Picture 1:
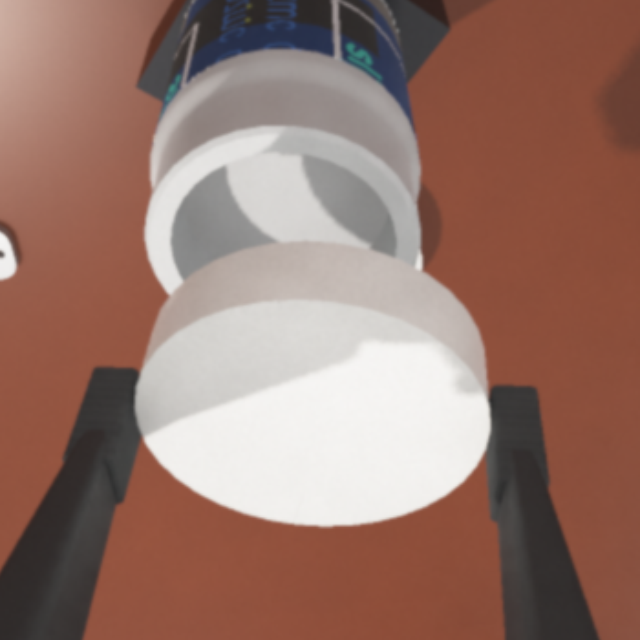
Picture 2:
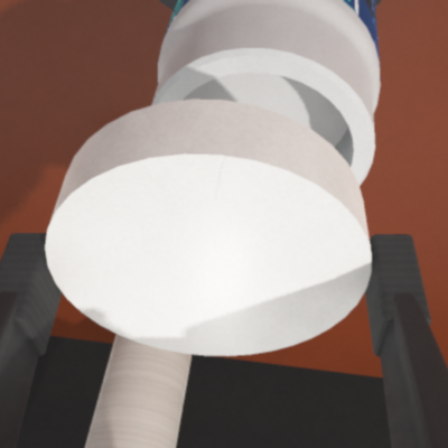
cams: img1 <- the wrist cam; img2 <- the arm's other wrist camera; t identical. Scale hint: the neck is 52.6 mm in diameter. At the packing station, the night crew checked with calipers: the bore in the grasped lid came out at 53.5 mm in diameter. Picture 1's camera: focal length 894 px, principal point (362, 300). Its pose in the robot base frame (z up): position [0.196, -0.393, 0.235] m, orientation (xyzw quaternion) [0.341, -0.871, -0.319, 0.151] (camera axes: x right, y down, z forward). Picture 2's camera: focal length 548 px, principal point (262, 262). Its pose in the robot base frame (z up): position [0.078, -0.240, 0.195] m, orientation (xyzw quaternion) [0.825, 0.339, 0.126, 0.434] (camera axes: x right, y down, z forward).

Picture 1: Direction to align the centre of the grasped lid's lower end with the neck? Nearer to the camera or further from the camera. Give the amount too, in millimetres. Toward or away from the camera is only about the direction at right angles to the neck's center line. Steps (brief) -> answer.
Picture 1: leading end at (318, 367), neck at (284, 249)
Picture 2: leading end at (215, 223), neck at (259, 153)
Let g be the gap along the axis, d the offset away from picture 1's camera, and s the offset to the right in picture 1
s ≈ 6.4 mm
In picture 1 it looks 20.2 mm out along the axis: 0.62 g + 0.79 d - 0.02 s = 20.2
In picture 2 it looks 14.5 mm out along the axis: 0.68 g - 0.73 d + 0.05 s = 14.5
Solving: g = 26.3 mm, d = 5.1 mm
Final answer: 5.1 mm nearer
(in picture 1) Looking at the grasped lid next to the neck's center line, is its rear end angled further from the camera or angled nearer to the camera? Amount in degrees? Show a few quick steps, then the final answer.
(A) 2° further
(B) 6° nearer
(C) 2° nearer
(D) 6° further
Leading end at (318, 367)
10 mm back along its center line: (314, 412)
If it were straight, that would be at (319, 410)
The difference has a component of 1.7 px further from the camera
At about 4.06 px/mm, that's 1.7 / 4.06 = 0.4 mm
Its rear end leans asin(0.4 / 10) = 2° that way, so its leading end points nearer to the camera
Final answer: A
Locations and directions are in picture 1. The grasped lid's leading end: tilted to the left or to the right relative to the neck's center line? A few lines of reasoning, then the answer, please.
Leading end at (318, 367)
10 mm back along its center line: (314, 412)
If it were straight, that would be at (319, 410)
The difference has a component of 4.9 px to the left
At about 6.06 px/mm, that's 4.9 / 6.06 = 0.8 mm
Its rear end leans asin(0.8 / 10) = 5° that way, so its leading end points to the right
Final answer: right
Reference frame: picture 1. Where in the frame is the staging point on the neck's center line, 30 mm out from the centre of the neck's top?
(280, 360)
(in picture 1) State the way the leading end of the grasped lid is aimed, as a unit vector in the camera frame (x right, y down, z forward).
[0.04, -0.69, 0.72]
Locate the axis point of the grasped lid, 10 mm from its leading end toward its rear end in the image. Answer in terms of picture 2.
(212, 263)
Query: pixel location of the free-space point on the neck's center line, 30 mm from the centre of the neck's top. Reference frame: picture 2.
(246, 256)
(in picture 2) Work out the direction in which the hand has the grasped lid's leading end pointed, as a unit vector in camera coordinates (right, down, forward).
[0.00, -0.78, 0.63]
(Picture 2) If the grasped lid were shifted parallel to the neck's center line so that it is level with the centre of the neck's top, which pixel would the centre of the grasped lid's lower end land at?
(231, 134)
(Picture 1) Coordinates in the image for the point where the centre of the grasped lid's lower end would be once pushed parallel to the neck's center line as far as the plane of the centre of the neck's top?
(317, 270)
